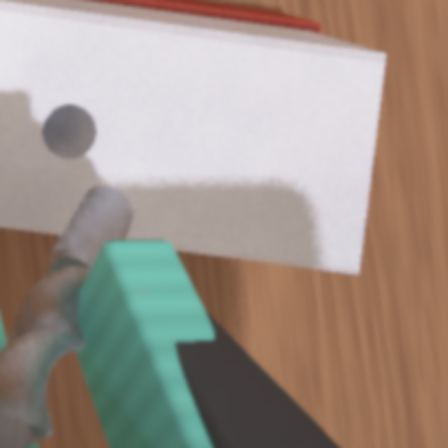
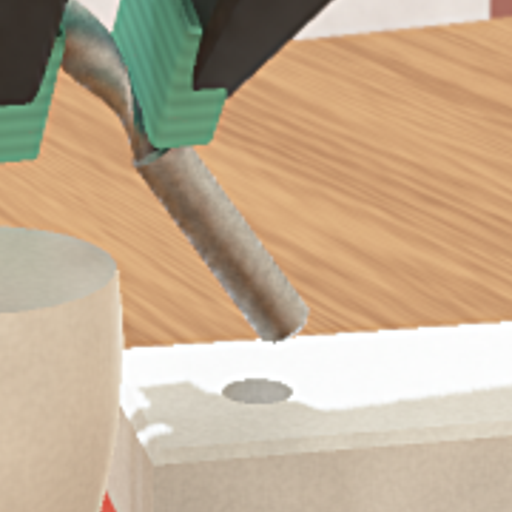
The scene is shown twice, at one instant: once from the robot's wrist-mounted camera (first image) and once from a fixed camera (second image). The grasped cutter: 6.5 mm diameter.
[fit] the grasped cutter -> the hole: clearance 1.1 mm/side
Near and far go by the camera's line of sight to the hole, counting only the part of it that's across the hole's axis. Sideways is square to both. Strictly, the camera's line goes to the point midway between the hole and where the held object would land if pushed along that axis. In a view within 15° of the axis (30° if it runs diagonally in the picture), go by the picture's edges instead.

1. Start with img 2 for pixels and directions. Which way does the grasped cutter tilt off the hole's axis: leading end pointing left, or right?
Right
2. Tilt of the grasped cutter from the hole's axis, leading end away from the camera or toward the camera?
Away
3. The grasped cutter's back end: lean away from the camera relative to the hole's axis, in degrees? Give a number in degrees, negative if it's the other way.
-10
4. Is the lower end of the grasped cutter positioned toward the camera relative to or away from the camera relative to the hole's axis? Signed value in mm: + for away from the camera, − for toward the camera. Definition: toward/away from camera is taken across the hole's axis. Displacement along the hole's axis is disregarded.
-6.4
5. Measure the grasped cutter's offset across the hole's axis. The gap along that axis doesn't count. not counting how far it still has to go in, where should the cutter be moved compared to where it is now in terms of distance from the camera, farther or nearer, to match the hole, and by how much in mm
farther, 6.4 mm
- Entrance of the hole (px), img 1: [69, 131]
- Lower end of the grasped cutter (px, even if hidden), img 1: [108, 207]
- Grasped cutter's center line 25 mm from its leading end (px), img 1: [77, 271]
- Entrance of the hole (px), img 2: [257, 391]
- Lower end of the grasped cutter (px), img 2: [287, 328]
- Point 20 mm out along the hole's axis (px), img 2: [259, 230]
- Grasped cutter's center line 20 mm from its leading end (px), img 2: [191, 196]
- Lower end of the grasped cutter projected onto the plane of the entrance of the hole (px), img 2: [286, 411]
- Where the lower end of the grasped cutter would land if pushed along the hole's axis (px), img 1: [74, 178]
